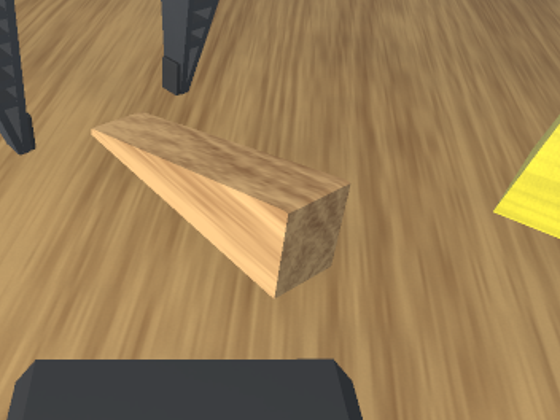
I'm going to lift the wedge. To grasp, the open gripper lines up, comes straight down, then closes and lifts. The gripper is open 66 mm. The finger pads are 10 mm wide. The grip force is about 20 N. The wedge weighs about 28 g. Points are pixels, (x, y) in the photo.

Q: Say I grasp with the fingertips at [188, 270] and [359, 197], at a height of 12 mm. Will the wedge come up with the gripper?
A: Yes
